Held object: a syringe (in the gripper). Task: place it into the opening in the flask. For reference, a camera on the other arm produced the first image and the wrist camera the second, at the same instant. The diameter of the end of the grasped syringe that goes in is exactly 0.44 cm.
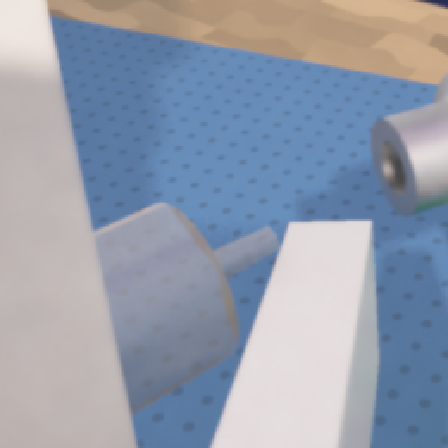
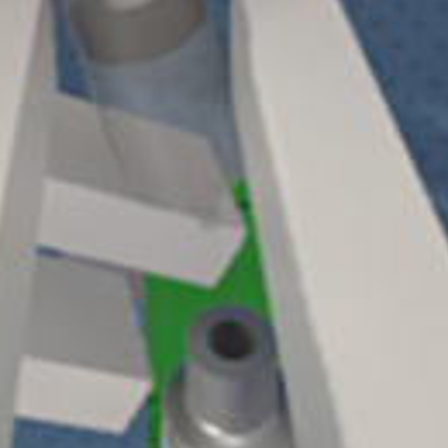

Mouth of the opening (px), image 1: (393, 167)
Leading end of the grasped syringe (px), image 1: (271, 238)
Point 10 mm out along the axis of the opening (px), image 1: (331, 186)
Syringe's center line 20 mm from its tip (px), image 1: (141, 306)
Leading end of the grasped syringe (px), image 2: (210, 223)
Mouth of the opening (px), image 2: (232, 340)
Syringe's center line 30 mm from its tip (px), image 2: (158, 70)
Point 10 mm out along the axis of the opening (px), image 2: (232, 290)
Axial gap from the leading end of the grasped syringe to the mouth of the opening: 20.7 mm
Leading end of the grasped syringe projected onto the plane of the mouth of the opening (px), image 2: (210, 325)
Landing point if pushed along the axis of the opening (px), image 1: (403, 195)

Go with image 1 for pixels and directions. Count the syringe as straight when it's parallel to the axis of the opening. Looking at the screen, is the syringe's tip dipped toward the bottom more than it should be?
No

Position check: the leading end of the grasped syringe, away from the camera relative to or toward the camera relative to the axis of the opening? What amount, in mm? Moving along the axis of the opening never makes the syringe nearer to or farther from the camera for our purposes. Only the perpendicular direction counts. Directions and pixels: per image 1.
Toward, 0.7 mm

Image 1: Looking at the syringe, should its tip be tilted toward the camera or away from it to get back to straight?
toward

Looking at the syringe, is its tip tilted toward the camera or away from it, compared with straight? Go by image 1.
away

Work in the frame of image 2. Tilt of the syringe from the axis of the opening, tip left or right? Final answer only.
Right

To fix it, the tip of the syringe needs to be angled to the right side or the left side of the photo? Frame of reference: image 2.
It needs to be angled to the left side.
